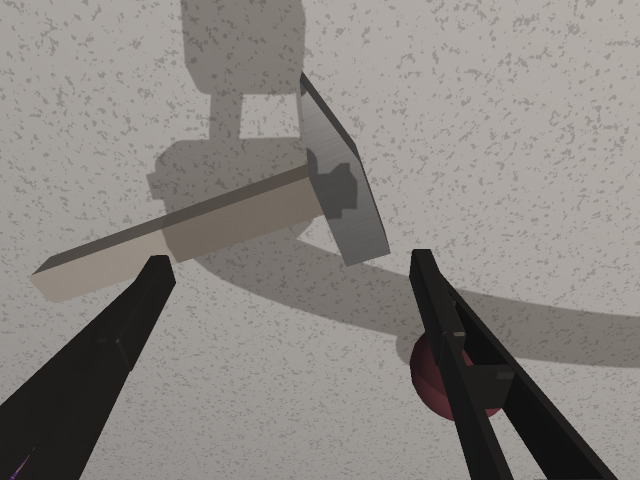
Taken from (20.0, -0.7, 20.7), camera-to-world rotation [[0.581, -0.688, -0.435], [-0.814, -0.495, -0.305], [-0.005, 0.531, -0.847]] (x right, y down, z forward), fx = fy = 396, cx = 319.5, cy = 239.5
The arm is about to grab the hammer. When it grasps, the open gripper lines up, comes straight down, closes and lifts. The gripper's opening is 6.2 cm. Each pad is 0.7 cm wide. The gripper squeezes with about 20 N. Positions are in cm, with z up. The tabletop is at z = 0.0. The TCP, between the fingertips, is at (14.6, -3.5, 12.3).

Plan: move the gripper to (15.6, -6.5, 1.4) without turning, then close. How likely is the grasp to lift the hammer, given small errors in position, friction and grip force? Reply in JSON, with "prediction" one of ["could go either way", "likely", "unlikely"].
{"prediction": "likely"}
